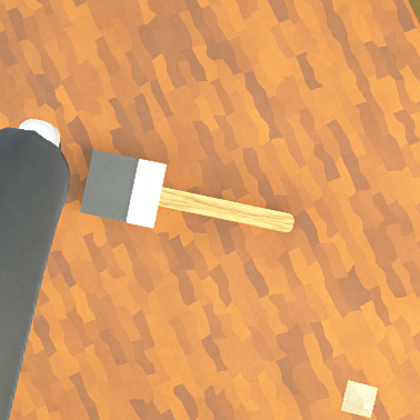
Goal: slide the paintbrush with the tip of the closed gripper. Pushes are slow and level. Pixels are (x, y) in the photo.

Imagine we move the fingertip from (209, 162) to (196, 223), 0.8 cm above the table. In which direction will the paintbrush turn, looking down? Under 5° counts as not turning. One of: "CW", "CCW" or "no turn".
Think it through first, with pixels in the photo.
In the photo, it goes mostly down.
The center of mass is at (161, 196).
The push's line passes right of the center of mass.
Pushing down, right of the center of mass, turns it clockwise.
Answer: CW
